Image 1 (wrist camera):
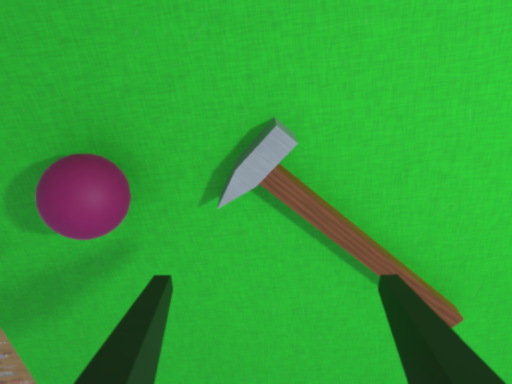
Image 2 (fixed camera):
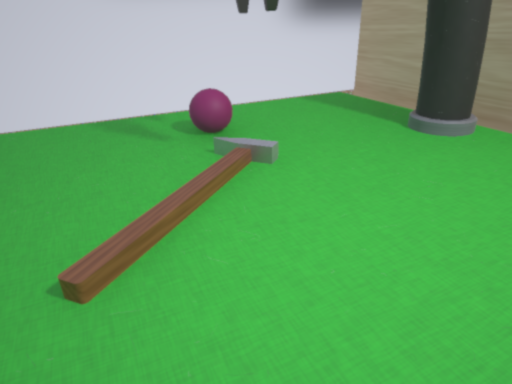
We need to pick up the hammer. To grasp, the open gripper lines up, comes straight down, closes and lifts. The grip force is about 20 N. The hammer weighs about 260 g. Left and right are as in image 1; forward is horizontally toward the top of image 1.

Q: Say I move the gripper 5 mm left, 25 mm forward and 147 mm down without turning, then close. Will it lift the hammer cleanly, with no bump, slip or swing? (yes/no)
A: no
